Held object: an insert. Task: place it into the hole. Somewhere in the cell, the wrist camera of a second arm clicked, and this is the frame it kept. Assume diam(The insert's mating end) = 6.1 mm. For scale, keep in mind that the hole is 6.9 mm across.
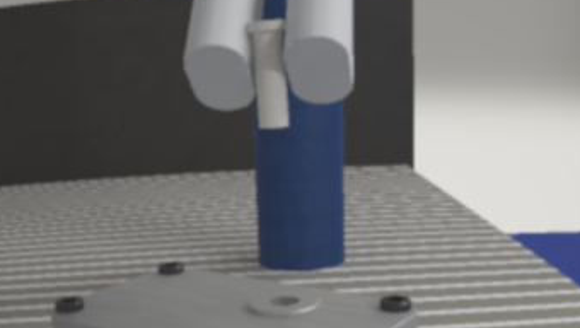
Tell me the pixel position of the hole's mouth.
(284, 300)
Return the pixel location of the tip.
(274, 126)
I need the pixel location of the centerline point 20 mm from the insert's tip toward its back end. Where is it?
(267, 30)
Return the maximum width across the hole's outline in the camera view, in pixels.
31 px
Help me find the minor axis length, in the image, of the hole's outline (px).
9 px
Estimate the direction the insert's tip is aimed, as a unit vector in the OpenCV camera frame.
[0.05, 0.95, 0.30]
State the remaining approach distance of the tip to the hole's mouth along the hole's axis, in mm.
37.8 mm
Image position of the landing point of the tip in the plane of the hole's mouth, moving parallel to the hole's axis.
(280, 301)
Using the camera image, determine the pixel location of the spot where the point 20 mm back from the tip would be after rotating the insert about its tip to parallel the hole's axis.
(271, 30)
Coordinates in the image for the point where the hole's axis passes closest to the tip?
(277, 126)
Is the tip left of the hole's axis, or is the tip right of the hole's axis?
Left
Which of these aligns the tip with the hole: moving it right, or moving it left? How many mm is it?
Right, 0.8 mm
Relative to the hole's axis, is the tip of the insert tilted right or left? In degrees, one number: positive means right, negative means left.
2.3
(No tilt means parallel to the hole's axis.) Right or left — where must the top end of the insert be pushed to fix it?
It must be pushed to the right.
